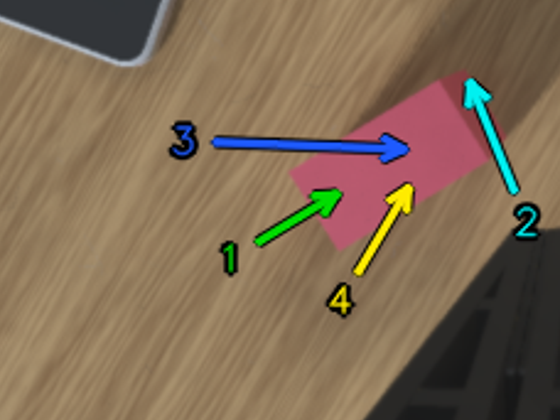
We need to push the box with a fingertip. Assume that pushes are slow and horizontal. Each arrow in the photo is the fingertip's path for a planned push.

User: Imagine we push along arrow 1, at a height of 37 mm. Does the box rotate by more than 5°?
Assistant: No
